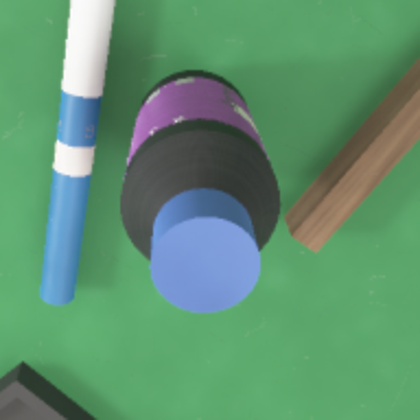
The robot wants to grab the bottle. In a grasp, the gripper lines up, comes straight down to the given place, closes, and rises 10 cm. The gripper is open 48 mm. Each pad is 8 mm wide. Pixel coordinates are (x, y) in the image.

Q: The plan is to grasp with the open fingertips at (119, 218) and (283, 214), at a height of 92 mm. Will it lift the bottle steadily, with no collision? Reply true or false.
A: true
